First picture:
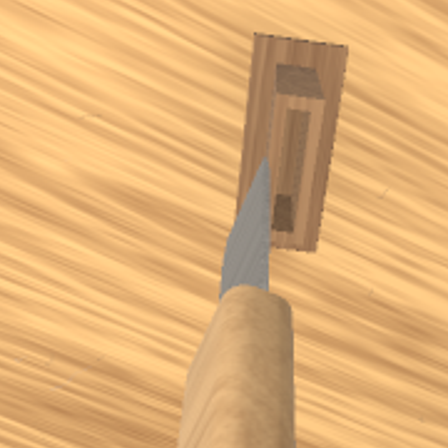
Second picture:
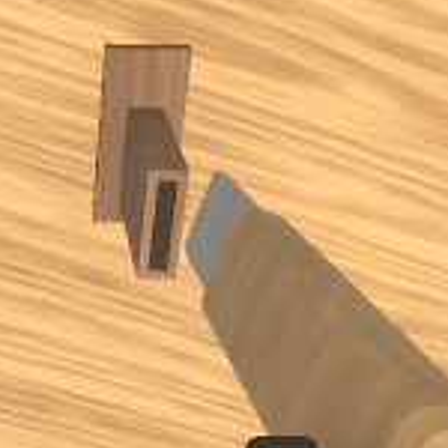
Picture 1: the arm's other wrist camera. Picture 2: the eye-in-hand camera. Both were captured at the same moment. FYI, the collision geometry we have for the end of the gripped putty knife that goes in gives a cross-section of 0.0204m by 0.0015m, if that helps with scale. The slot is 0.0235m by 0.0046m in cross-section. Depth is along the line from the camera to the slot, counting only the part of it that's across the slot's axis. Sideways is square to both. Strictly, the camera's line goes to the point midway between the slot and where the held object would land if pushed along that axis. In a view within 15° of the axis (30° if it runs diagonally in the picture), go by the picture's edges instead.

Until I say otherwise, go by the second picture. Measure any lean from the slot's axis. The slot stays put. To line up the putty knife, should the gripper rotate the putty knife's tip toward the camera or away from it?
Rotate the tip 11° toward the camera.
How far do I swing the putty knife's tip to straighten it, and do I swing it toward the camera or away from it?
11°, toward the camera
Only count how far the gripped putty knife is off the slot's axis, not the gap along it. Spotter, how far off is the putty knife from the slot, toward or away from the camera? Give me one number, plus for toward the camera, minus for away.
+2.0 mm
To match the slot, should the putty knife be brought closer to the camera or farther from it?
Farther
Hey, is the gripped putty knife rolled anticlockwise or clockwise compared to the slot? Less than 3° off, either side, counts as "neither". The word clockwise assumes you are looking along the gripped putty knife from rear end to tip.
clockwise
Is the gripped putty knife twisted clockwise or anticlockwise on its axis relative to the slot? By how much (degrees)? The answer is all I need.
clockwise, 16°
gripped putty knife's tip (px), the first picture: (246, 199)
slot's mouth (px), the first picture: (290, 173)
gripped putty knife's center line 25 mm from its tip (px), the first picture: (242, 266)
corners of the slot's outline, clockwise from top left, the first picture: (286, 108), (310, 111), (293, 232), (271, 230)
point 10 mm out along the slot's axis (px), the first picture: (291, 186)
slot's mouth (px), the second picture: (162, 227)
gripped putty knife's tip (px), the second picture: (200, 208)
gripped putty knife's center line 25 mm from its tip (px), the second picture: (221, 236)
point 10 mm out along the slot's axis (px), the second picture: (168, 246)
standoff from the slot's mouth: 1.9 mm
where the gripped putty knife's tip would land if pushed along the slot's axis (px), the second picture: (199, 205)
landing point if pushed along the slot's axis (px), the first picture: (247, 197)
